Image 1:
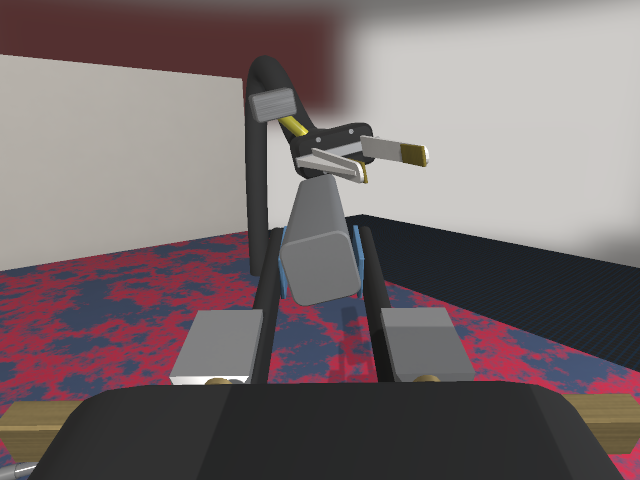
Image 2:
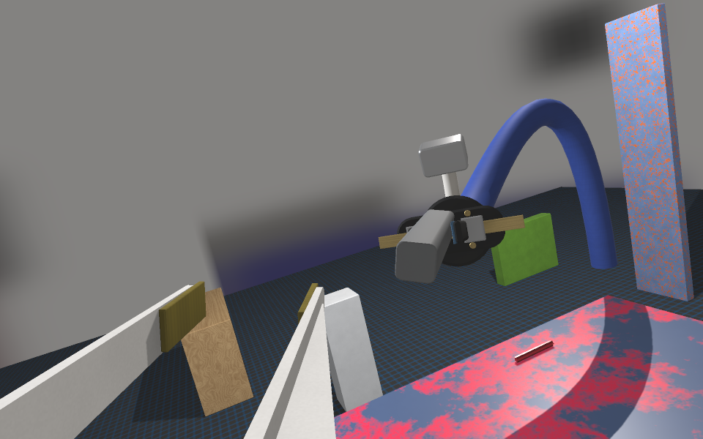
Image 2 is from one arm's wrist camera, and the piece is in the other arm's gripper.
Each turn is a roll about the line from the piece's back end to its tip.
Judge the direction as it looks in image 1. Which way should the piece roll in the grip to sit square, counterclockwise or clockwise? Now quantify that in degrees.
14 degrees clockwise

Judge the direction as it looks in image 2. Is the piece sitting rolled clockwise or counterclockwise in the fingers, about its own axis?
Clockwise

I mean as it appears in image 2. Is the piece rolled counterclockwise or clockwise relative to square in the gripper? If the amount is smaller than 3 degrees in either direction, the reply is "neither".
Clockwise

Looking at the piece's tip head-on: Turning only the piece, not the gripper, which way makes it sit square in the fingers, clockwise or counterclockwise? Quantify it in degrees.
14 degrees counterclockwise
